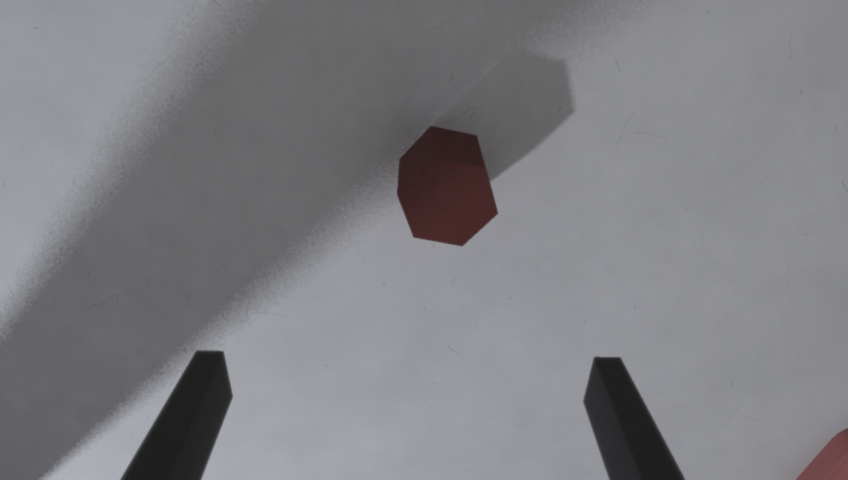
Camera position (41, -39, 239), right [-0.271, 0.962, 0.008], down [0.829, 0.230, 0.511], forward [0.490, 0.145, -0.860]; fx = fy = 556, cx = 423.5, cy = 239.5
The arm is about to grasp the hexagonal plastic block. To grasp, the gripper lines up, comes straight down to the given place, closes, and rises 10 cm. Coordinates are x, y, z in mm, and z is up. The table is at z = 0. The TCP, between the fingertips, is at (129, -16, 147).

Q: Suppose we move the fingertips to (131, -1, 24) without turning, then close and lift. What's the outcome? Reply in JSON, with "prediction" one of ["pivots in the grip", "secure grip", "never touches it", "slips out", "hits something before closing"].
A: {"prediction": "secure grip"}

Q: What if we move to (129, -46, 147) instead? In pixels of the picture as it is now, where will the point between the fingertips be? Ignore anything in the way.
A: (278, 351)

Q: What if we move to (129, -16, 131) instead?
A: (410, 330)
